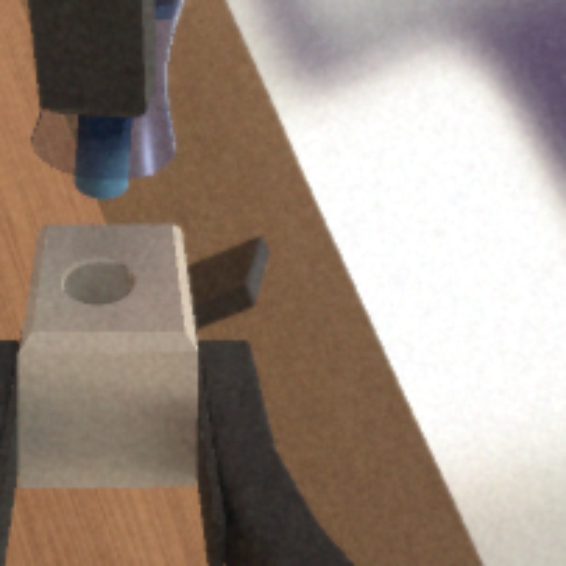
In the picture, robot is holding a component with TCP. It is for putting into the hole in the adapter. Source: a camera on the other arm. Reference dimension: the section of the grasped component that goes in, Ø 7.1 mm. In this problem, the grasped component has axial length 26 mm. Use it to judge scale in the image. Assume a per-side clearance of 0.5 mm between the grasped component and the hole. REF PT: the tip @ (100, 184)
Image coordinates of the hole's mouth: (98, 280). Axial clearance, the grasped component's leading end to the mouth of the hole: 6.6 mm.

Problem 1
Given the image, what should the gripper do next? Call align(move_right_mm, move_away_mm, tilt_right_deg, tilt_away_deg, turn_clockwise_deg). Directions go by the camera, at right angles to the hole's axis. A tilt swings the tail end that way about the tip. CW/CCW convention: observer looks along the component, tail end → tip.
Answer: align(-0.1, -9.3, -3, 1, 0)
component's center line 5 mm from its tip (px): (103, 146)
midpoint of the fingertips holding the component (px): (125, 50)
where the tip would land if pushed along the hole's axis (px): (100, 235)
